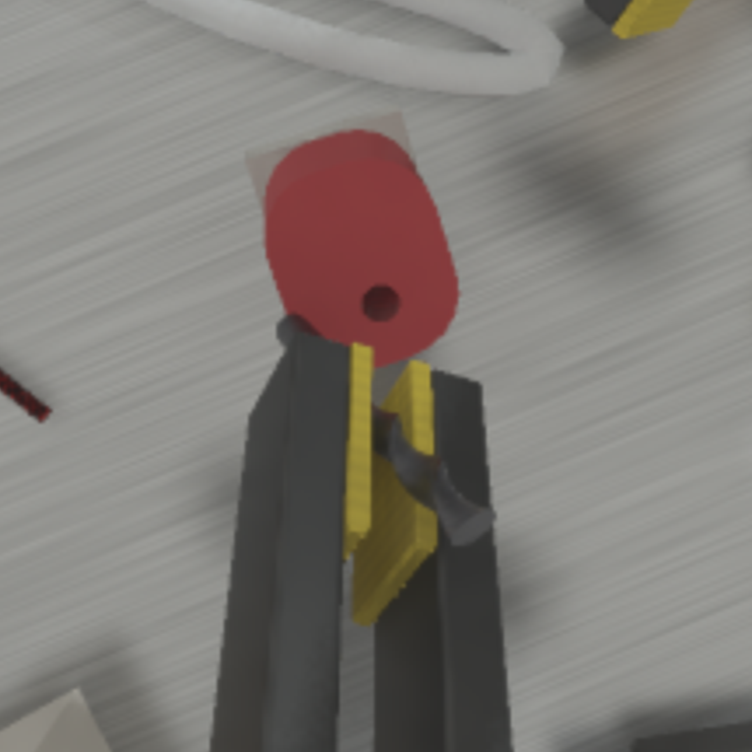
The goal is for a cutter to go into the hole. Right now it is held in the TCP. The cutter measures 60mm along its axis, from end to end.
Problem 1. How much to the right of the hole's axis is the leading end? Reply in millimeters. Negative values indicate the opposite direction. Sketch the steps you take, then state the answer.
Leading end at [291, 329], hole at [380, 303]
Gap along the axis ≈ 0.6 mm
Pushed straight in, it lands at [291, 327]
Its miss has a component of 92.2 px to the left
Scale that way ≈ 7.22 px/mm
Offset = 92.2 / 7.22 = 12.8 mm
So: -12.8

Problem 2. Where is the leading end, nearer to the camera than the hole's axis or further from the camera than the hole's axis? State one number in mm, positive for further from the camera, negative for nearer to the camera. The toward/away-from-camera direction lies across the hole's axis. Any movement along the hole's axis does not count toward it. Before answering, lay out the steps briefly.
Leading end at [291, 329], hole at [380, 303]
Gap along the axis ≈ 0.6 mm
Pushed straight in, it lands at [291, 327]
Its miss has a component of 8.6 px further from the camera
Scale that way ≈ 6.8 px/mm
Offset = 8.6 / 6.8 = 1.3 mm
So: 1.3

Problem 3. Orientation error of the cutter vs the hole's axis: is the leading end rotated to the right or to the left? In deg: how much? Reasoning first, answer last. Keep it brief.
Leading end at [291, 329]
50 mm back along its center line: [429, 479]
If it were straight, that would be at [300, 524]
The difference has a component of 134.7 px to the right
At about 10.6 px/mm, that's 134.7 / 10.6 = 12.7 mm
Its tail end leans asin(12.7 / 50) = 15° that way, so its leading end points to the left
So: Left, 15°

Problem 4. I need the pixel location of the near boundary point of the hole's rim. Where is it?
[377, 285]

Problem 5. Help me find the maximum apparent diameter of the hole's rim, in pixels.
40 px

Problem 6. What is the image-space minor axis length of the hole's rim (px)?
37 px

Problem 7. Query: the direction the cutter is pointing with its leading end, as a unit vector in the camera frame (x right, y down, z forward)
[-0.33, -0.15, 0.93]

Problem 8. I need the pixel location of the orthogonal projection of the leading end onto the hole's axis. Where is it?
[381, 305]
